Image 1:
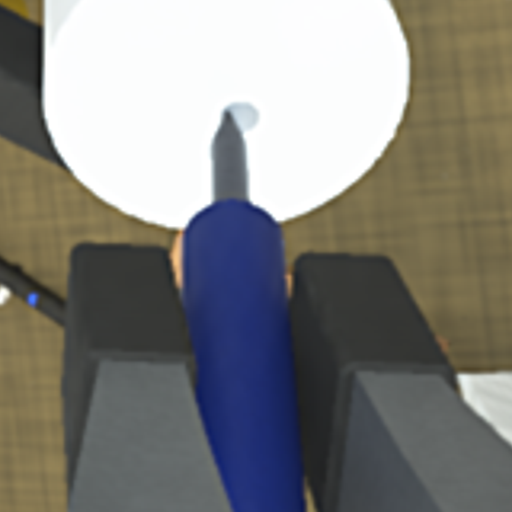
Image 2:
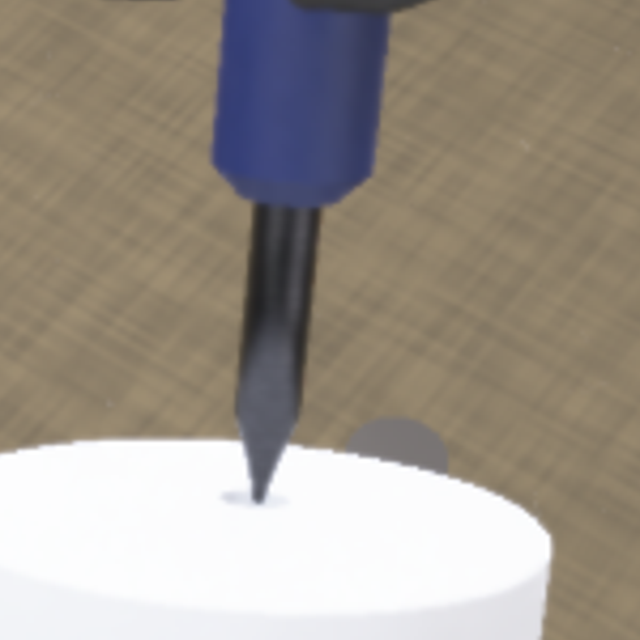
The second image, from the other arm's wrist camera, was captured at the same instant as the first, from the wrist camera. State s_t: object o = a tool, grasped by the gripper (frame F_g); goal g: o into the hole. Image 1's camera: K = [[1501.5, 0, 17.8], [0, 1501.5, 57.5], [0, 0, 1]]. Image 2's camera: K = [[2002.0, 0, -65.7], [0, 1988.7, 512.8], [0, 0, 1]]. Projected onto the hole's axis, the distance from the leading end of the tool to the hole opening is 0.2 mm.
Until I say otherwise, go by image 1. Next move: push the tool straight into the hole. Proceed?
Not yet. Tilt the tool's tail end 4.0 degrees right and 3.5 degrees away from the camera, pivoting on its tip. Shift the tool 0.1 cm right and 0.1 cm away from the camera. Then guide it straight in.
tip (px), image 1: (227, 112)
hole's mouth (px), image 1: (239, 117)
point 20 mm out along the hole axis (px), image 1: (258, 225)
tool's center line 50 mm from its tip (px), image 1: (239, 411)
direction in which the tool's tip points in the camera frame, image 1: [0.10, -0.53, 0.84]
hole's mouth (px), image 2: (253, 499)
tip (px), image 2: (258, 503)
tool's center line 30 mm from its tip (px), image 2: (299, 85)
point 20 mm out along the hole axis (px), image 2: (274, 226)
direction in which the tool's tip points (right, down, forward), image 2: [-0.03, 0.93, 0.36]
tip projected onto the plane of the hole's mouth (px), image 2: (258, 505)
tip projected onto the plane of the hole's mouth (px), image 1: (227, 111)
